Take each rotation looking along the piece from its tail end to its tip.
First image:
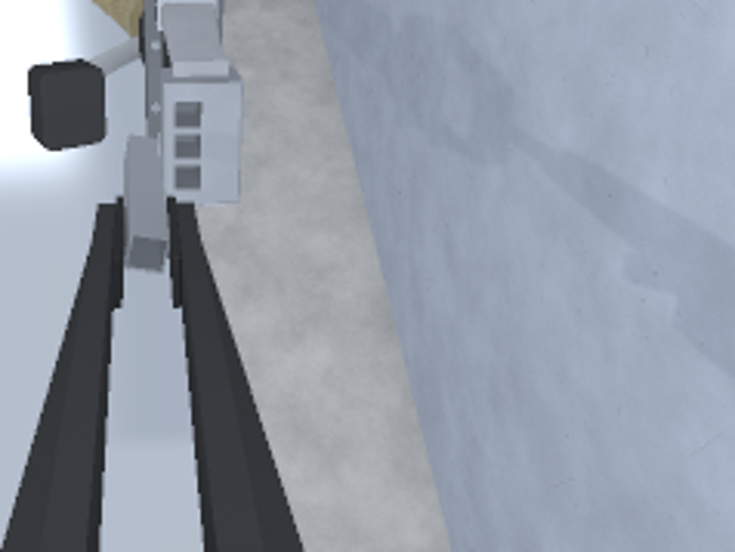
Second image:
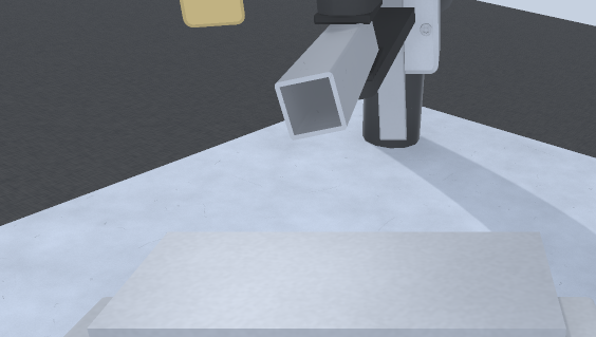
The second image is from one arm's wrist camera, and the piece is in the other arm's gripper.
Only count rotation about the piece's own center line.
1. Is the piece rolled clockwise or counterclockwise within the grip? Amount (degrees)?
11 degrees clockwise
